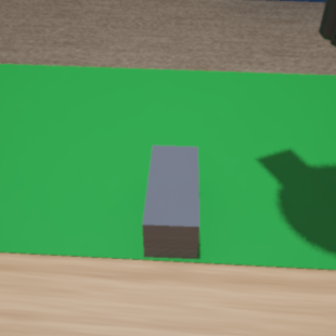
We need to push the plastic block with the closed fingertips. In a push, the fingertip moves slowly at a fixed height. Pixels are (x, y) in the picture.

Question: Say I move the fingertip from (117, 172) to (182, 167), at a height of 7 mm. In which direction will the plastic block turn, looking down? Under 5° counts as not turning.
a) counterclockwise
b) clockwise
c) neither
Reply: b
